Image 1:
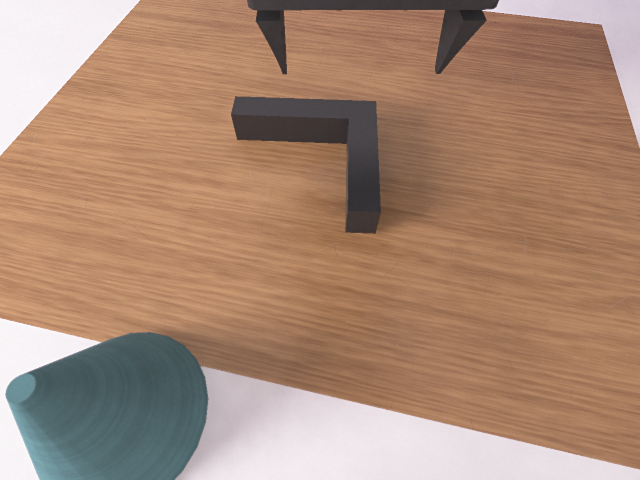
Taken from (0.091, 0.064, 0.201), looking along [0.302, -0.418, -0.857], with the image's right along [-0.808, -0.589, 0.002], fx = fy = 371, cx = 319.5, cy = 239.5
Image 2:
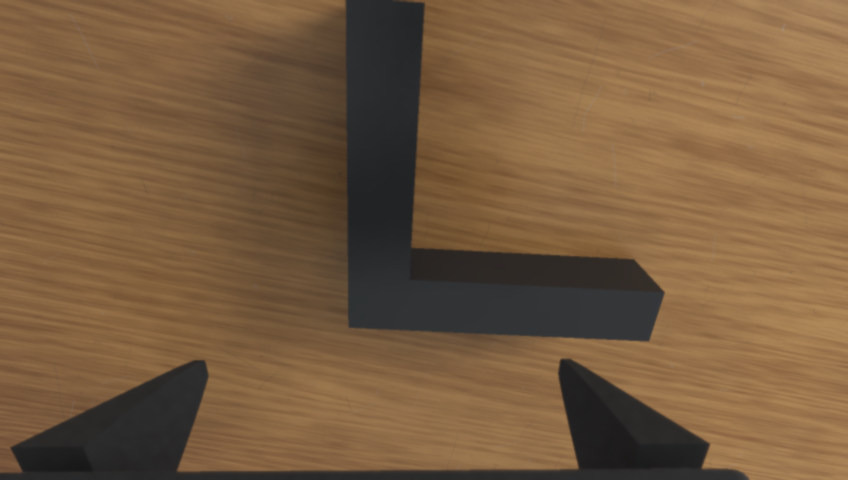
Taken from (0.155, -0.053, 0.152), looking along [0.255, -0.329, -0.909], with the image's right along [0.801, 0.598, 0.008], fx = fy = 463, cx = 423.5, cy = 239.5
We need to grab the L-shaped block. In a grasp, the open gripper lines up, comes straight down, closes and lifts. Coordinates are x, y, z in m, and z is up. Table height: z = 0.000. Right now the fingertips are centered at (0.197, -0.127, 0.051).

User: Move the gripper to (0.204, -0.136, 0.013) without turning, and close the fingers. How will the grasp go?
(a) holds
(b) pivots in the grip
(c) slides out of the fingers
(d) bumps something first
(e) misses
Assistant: d

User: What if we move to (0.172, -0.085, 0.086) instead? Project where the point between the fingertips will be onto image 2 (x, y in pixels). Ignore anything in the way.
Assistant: (386, 271)

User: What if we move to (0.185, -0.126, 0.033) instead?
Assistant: (357, 306)

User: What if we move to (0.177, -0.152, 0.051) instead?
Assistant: (275, 390)
